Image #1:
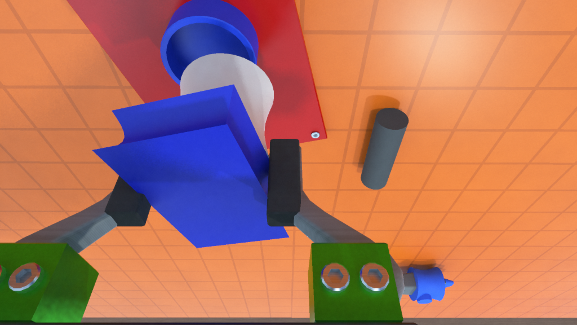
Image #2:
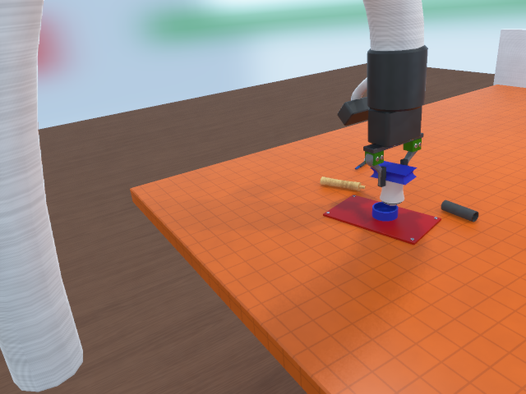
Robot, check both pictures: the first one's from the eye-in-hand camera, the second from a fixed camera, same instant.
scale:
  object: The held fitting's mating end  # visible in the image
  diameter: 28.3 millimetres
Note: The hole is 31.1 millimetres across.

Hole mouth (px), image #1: [209, 62]
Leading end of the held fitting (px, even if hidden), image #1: [230, 79]
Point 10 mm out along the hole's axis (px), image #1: [204, 78]
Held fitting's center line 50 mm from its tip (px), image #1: [210, 188]
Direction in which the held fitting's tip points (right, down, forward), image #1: [0.00, -0.77, 0.63]
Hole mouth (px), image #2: [385, 206]
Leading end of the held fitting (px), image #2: [391, 203]
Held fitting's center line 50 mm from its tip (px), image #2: [393, 170]
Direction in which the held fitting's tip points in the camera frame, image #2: [0.08, 0.90, 0.42]
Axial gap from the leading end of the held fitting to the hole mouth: 4.5 mm
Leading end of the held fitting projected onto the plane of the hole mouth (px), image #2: [391, 206]
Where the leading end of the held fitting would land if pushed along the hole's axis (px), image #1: [231, 72]
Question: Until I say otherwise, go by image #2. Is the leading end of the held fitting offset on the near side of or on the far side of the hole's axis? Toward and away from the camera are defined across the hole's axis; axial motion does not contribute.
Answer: Far side
